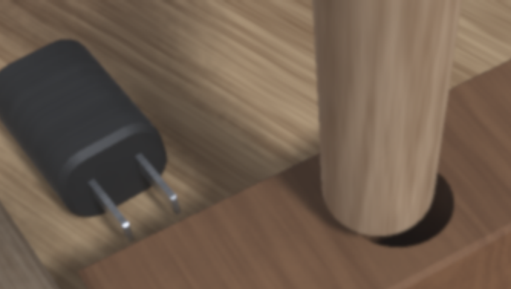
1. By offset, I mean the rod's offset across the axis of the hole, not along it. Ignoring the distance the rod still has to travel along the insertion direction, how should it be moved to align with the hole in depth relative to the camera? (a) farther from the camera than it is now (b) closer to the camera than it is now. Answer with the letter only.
a
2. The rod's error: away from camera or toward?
Toward the camera.
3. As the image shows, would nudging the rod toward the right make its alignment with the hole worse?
No
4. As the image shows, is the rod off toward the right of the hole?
No
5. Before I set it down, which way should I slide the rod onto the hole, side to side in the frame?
Right
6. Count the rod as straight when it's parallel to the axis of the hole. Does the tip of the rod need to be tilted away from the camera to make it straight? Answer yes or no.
no
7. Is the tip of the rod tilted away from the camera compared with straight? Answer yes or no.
yes
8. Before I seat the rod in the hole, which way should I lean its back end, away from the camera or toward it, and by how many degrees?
Away from the camera, by 9.8 degrees.
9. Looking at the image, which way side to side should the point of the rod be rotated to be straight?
Right
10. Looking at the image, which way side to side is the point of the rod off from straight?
Left
